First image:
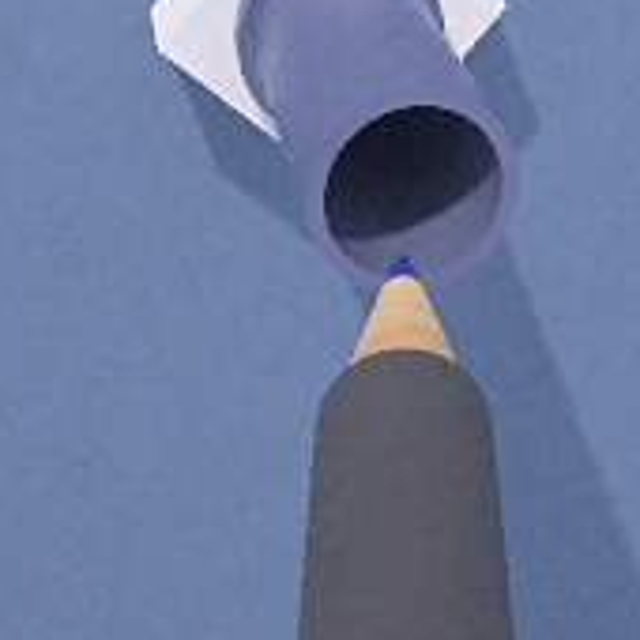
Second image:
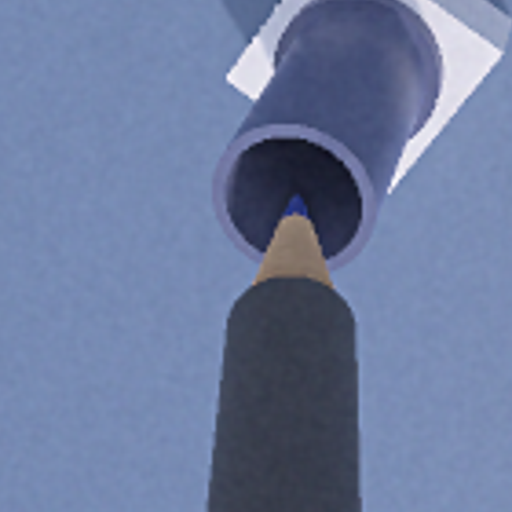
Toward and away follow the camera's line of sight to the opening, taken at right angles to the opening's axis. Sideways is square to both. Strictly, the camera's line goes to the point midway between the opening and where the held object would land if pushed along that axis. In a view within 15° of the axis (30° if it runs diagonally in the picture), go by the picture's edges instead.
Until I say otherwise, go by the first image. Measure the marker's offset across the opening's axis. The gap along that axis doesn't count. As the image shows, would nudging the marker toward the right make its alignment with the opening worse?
No

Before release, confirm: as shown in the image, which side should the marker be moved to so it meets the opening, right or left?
Right

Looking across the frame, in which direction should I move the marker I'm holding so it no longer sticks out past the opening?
To the right.

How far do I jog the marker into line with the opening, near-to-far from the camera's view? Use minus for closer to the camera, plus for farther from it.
-2.2 mm

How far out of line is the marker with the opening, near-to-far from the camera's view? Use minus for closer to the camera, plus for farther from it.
+2.2 mm

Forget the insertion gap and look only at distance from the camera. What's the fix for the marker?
Move it toward the camera.

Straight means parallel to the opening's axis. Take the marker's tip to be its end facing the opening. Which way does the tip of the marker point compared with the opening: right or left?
Right

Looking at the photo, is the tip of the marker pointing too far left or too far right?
It's pointing too far right.

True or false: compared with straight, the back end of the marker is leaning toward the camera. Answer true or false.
true

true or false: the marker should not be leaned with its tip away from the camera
true
